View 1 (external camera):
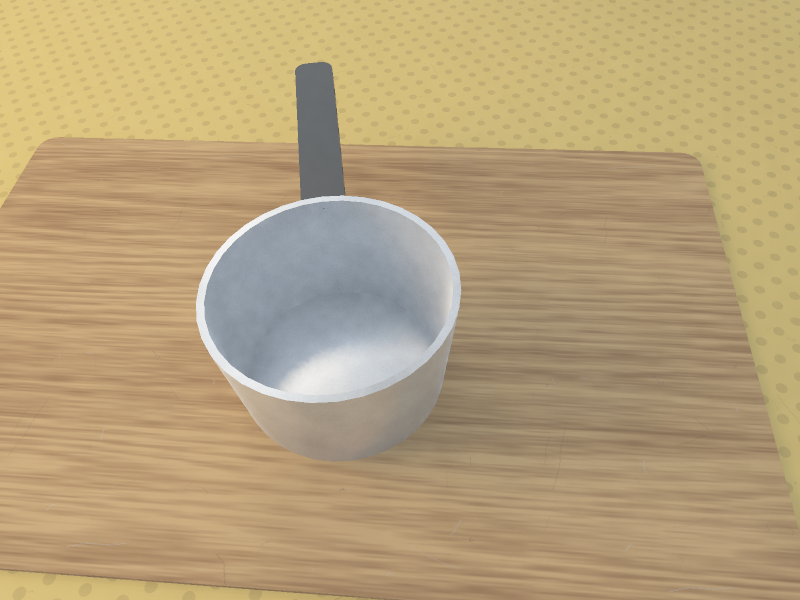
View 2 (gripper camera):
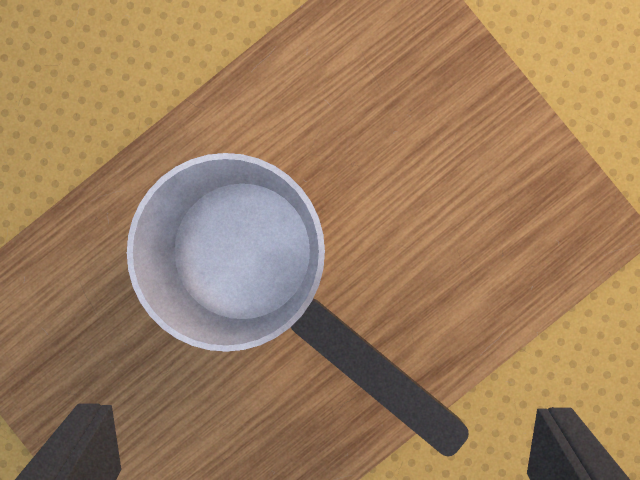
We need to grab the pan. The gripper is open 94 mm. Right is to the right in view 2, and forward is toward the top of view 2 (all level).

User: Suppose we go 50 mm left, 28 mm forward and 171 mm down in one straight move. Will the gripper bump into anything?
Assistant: No
